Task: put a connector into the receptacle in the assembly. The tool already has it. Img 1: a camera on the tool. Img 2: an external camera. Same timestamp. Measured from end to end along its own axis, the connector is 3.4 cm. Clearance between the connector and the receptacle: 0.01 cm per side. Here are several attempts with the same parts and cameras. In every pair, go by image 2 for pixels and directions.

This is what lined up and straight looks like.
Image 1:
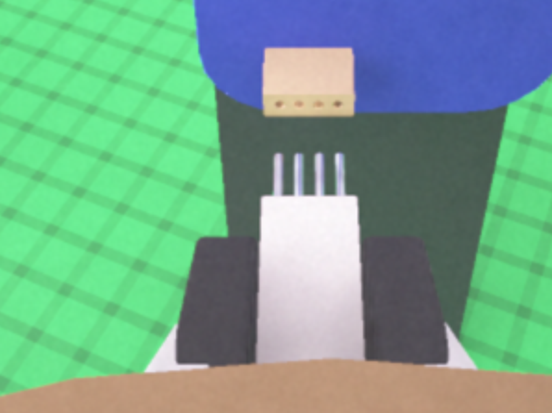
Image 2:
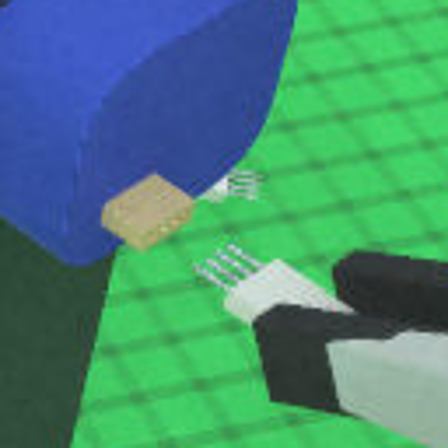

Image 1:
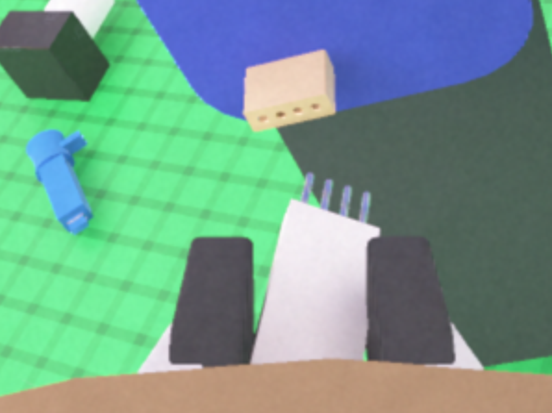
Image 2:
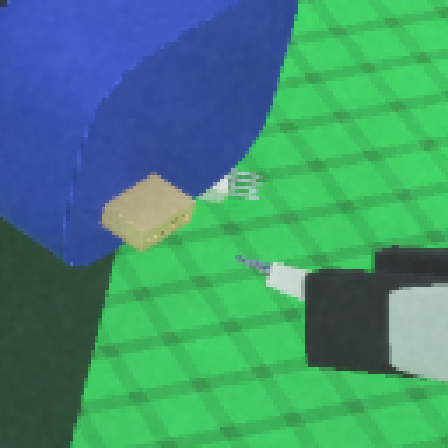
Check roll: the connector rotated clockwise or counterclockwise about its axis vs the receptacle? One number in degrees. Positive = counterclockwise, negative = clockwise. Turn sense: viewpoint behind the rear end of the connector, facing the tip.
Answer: -35
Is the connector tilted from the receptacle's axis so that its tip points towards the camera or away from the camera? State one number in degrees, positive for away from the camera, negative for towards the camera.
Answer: +15
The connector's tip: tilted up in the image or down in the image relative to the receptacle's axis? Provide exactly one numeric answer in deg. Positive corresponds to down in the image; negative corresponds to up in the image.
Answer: +9
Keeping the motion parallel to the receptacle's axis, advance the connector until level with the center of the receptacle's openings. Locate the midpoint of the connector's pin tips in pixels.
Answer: (191, 221)

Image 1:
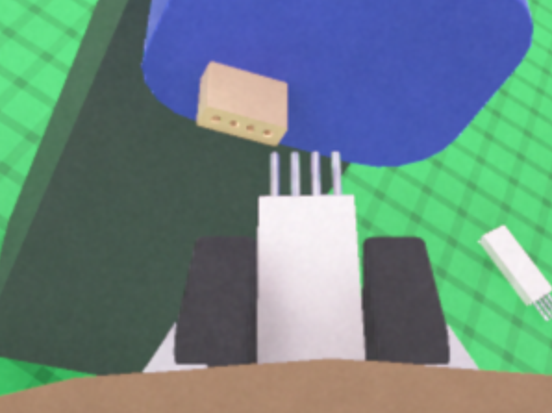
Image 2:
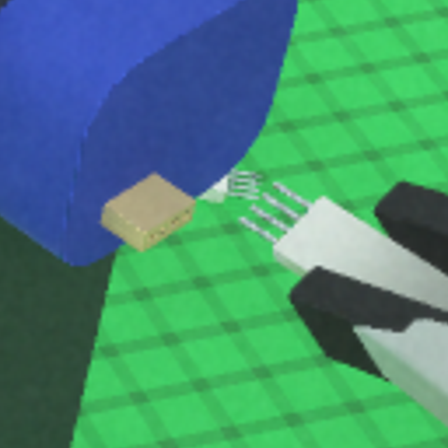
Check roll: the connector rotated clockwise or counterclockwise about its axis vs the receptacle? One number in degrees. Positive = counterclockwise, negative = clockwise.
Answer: +24
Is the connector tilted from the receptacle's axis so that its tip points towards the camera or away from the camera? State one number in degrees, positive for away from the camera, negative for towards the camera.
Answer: -1
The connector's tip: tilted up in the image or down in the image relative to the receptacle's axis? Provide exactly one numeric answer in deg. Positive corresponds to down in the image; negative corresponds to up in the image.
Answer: +1
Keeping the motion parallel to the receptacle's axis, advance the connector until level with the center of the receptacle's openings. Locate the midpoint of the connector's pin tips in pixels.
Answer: (202, 164)

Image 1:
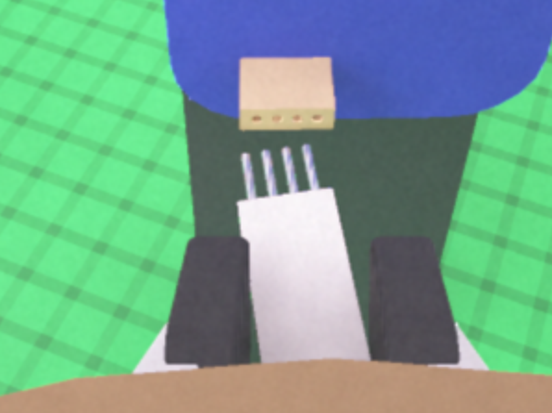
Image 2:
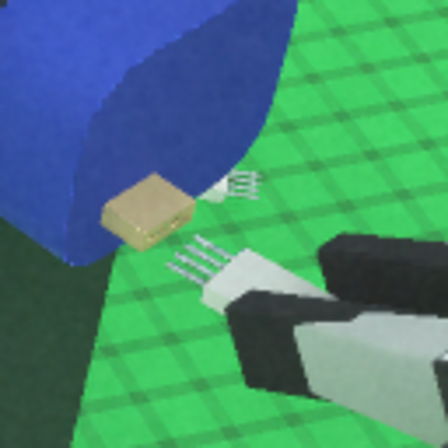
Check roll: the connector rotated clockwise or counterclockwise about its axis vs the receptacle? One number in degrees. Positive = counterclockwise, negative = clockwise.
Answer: +2
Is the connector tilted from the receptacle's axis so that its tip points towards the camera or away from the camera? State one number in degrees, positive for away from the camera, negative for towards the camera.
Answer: -5
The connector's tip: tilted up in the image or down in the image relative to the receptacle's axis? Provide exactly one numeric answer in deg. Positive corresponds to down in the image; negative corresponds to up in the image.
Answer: +5
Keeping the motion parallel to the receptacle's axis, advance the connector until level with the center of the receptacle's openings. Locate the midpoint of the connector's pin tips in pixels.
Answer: (161, 236)
